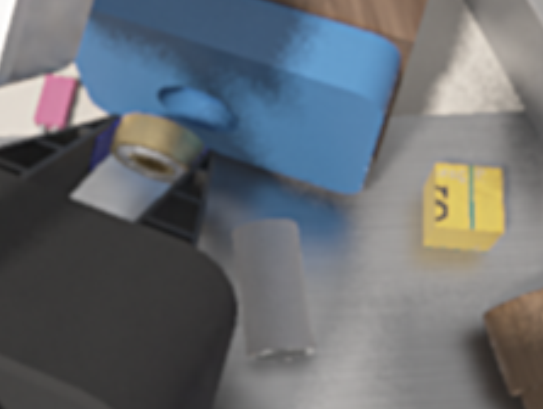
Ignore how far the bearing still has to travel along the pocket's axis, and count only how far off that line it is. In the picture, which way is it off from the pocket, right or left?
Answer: left
